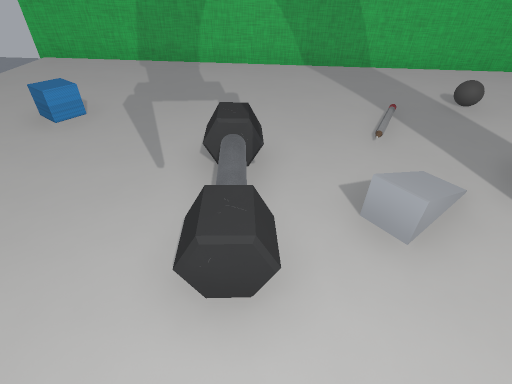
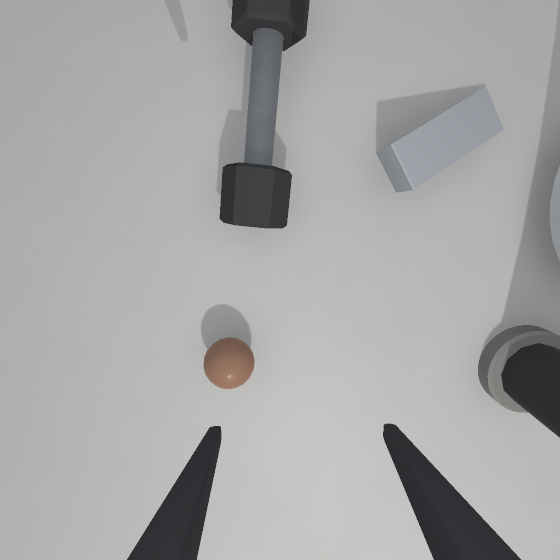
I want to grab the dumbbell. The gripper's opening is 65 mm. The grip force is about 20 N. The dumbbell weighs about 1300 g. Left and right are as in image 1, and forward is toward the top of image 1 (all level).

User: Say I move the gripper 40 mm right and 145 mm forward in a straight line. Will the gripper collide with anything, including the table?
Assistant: No.
